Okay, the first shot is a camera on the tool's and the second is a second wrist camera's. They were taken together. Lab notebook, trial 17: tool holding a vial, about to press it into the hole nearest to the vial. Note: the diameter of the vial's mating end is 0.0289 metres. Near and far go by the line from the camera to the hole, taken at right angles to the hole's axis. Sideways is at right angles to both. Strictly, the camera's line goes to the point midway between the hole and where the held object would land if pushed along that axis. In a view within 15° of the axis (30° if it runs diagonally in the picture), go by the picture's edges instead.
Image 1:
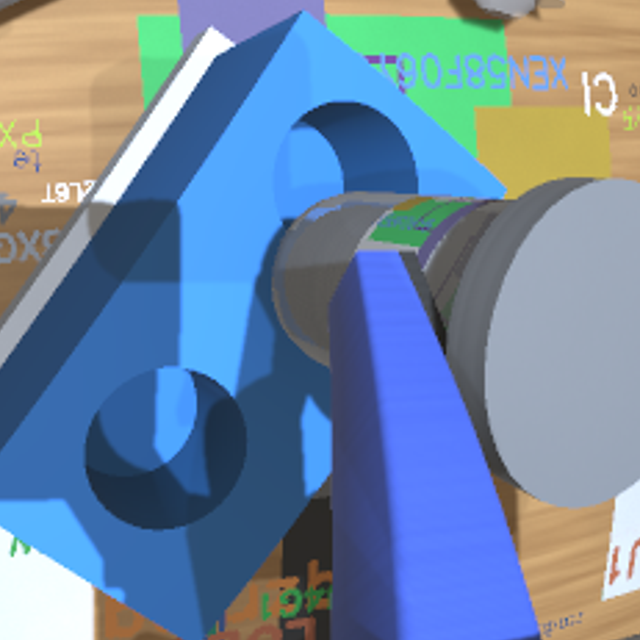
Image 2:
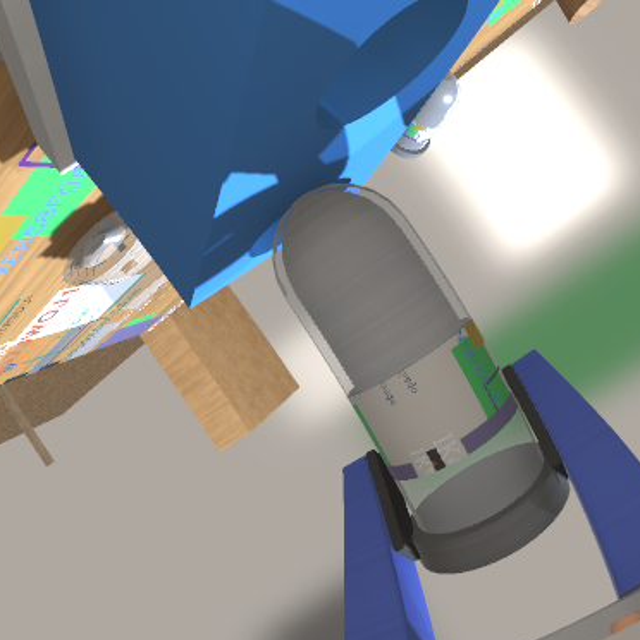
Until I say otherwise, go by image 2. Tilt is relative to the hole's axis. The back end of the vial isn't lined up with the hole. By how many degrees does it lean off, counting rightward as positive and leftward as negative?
-2°
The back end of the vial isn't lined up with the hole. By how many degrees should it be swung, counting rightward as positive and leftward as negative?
+2°
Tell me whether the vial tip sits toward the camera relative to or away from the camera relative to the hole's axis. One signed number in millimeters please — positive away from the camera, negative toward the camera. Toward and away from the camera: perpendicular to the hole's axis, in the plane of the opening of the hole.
-16
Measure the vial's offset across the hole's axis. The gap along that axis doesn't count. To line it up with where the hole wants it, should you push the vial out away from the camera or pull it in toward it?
Push out
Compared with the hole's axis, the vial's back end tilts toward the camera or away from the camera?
Toward
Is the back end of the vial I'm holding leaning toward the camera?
Yes.
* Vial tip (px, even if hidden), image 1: [321, 272]
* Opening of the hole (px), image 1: [348, 183]
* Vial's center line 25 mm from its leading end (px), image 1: [391, 290]
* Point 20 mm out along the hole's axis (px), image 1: [402, 181]
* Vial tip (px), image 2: [303, 199]
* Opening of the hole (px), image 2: [300, 218]
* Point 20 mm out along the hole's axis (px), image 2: [354, 290]
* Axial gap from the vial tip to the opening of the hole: 0 mm
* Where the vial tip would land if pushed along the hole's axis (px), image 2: [302, 198]
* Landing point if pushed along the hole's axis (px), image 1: [320, 272]
